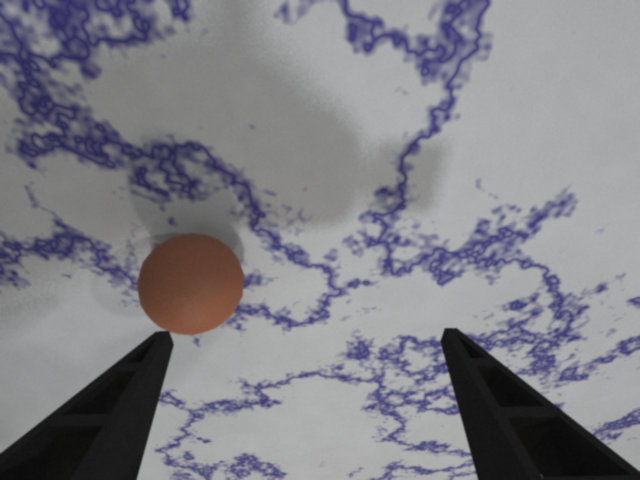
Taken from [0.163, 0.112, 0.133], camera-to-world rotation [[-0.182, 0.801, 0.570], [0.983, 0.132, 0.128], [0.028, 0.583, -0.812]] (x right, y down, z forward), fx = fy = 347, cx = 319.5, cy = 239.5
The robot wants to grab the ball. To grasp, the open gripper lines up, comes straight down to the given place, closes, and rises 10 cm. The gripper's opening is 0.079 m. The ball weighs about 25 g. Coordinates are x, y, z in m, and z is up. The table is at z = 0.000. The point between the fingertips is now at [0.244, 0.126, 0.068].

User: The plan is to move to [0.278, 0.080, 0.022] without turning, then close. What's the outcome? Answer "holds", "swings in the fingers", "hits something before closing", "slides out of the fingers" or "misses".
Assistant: holds

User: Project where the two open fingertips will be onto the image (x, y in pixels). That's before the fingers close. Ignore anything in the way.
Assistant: [101, 292] and [283, 291]

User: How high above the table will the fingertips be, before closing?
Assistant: 0.022 m

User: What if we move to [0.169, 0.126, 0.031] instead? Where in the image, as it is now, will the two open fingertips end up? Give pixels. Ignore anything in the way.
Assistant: [199, 27] and [510, 32]

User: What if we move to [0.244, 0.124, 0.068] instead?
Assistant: [164, 337] and [436, 334]

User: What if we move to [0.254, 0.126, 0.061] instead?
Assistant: [179, 340] and [424, 338]

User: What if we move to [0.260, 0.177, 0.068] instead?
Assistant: [334, 383] and [565, 379]

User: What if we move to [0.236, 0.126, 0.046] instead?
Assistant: [191, 268] and [431, 267]

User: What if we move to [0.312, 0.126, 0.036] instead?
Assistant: [201, 375] and [367, 373]

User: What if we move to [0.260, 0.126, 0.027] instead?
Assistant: [205, 280] and [397, 279]
